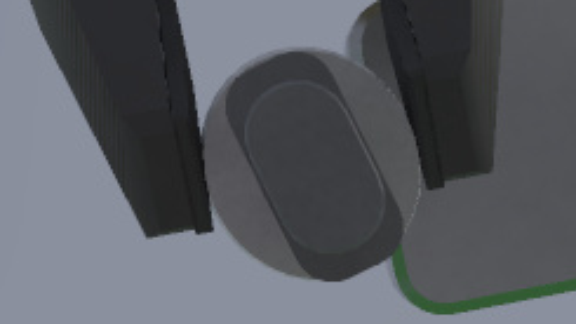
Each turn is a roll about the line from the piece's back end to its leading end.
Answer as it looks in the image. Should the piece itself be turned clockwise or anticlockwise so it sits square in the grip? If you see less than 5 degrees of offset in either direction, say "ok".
clockwise
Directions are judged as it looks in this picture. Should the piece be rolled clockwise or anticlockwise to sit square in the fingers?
clockwise
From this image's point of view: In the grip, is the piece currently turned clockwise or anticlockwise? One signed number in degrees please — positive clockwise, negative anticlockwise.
-15
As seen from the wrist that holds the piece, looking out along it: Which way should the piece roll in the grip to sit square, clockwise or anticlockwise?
anticlockwise
